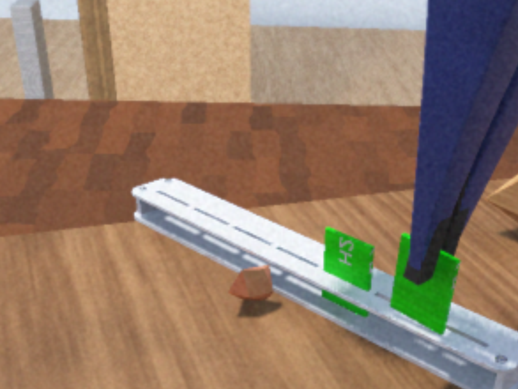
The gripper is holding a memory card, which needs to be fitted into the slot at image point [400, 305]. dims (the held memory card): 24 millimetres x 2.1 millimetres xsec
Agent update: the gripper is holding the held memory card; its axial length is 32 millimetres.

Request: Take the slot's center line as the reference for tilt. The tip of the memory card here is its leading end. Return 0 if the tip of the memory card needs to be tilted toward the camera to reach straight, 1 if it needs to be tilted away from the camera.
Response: 0

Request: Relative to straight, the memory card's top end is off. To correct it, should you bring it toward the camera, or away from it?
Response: away

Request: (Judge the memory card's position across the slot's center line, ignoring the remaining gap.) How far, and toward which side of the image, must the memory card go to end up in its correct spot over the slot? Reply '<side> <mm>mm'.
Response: left 7mm

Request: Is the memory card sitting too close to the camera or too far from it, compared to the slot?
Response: Too close

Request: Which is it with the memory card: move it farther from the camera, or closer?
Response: Move it farther from the camera, 14 mm.
